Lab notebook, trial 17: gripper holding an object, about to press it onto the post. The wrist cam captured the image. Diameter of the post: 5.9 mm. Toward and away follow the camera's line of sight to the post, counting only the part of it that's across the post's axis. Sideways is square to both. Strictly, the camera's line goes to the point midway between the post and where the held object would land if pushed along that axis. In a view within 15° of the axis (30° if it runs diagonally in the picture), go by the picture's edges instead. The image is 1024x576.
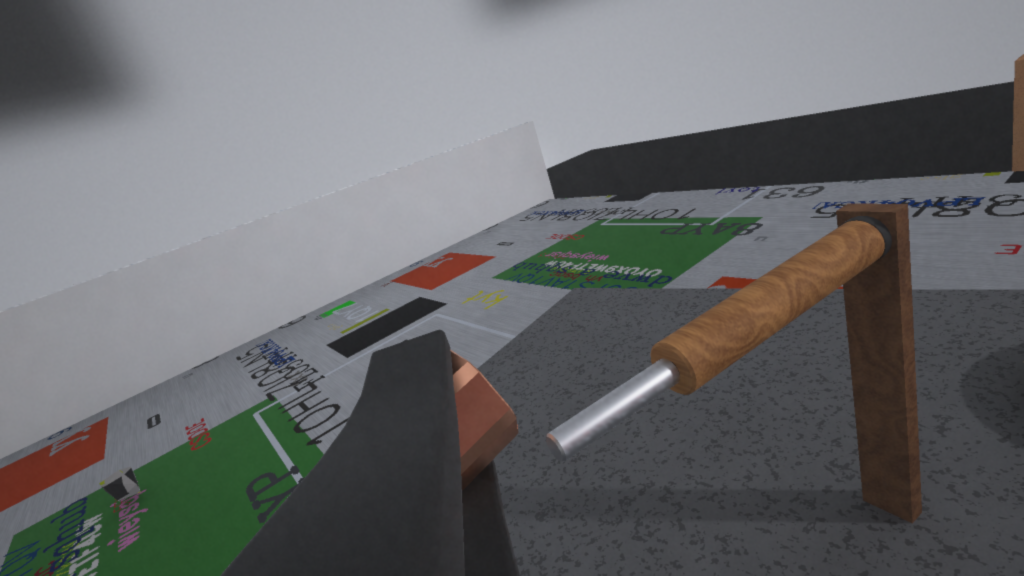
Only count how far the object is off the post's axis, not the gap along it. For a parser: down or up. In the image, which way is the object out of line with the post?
up
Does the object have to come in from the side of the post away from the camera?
Yes
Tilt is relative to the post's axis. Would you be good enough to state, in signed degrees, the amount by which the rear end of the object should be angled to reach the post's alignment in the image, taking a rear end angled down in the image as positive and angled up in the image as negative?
-13°
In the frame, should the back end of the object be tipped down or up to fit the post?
up
